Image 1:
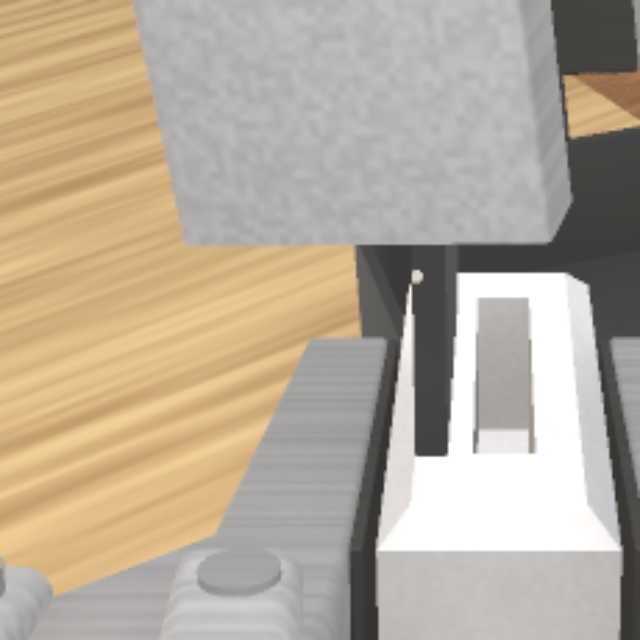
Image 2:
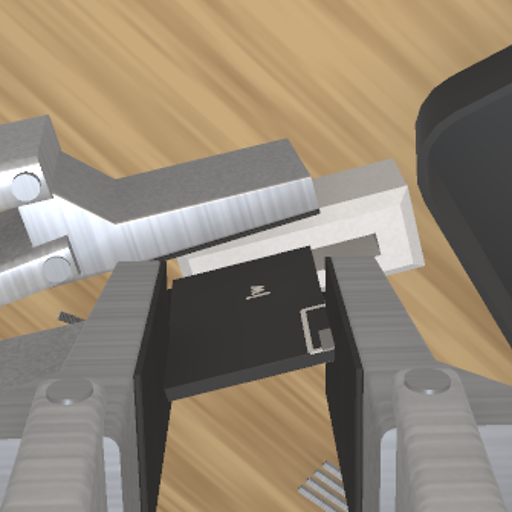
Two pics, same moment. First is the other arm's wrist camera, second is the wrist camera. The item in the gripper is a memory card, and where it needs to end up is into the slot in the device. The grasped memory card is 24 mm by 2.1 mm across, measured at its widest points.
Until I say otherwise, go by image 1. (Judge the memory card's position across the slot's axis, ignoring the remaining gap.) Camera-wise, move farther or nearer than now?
Farther
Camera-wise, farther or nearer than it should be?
Nearer
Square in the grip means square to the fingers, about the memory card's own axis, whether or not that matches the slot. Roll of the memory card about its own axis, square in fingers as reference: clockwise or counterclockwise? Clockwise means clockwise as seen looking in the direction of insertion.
counterclockwise
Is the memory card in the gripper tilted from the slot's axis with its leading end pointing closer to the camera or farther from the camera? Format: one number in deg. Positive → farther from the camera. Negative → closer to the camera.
0
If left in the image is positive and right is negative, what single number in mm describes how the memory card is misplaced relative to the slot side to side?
+5 mm
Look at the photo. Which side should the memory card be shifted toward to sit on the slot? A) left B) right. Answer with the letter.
B
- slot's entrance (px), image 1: (503, 367)
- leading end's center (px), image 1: (438, 371)
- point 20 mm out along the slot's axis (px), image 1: (503, 126)
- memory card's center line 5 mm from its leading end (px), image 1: (437, 307)
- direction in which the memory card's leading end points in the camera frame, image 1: [0.00, 0.95, 0.31]
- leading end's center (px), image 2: (242, 267)
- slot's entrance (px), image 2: (305, 262)
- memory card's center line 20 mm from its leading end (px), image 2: (247, 329)
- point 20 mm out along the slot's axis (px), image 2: (318, 321)
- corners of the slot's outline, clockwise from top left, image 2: (230, 270), (375, 232), (381, 255), (236, 291)
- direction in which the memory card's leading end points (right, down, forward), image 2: [-0.05, -0.33, 0.94]
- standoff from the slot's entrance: 5 mm
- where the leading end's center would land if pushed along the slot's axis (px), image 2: (241, 254)
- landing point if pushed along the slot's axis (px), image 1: (439, 434)
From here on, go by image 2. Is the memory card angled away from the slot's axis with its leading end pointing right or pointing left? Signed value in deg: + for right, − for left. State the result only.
0
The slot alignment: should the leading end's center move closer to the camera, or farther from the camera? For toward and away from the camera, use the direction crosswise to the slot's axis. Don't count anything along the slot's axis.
farther
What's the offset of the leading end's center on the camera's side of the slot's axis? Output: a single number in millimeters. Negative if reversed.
3
